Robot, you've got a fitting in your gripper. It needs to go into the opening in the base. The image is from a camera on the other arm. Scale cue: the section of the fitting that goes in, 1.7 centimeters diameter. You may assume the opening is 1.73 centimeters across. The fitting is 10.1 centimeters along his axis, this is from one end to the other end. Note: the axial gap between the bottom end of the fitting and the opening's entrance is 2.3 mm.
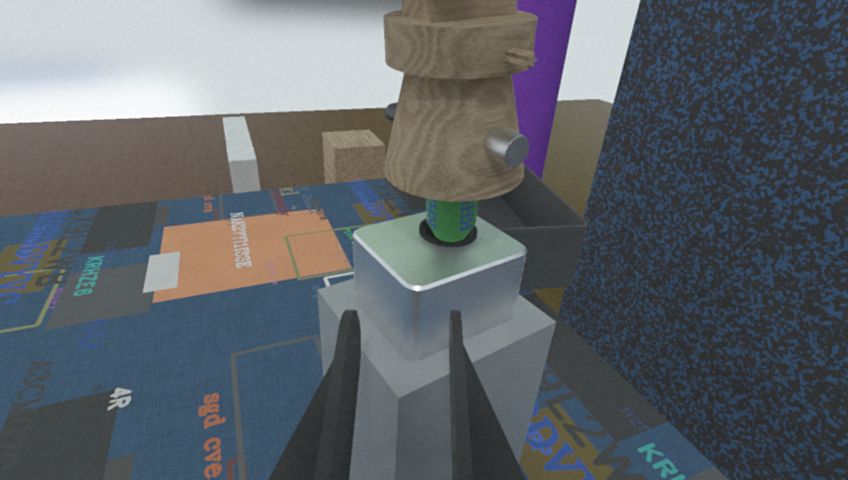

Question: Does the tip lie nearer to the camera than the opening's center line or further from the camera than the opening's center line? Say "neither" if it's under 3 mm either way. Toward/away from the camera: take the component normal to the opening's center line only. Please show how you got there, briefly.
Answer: Tip at (450, 232), opening at (448, 227)
Gap along the axis ≈ 2.3 mm
Pushed straight in, it lands at (450, 238)
Its miss has a component of 10.4 px nearer to the camera
Scale that way ≈ 1.33 px/mm
Offset = 10.4 / 1.33 = 7.8 mm
=> nearer
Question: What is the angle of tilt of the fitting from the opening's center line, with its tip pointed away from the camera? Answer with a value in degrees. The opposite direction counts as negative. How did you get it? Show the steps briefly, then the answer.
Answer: Tip at (450, 232)
50 mm back along its center line: (456, 86)
If it were straight, that would be at (465, 83)
The difference has a component of 2.5 px nearer to the camera
At about 0.64 px/mm, that's 2.5 / 0.64 = 3.9 mm
Its rear end leans asin(3.9 / 50) = 4° that way, so its tip points further from the camera
=> +4
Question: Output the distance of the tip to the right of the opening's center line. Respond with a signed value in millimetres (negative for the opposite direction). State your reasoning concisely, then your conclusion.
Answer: Tip at (450, 232), opening at (448, 227)
Gap along the axis ≈ 2.3 mm
Pushed straight in, it lands at (450, 238)
Its miss has a component of 2.8 px to the right
Scale that way ≈ 2.8 px/mm
Offset = 2.8 / 2.8 = 1.0 mm
=> +1.0
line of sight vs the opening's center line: 62 degrees
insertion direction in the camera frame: [-0.06, 0.87, 0.49]
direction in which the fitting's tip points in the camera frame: [0.00, 0.84, 0.55]
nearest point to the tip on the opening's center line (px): (448, 222)
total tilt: 5 degrees
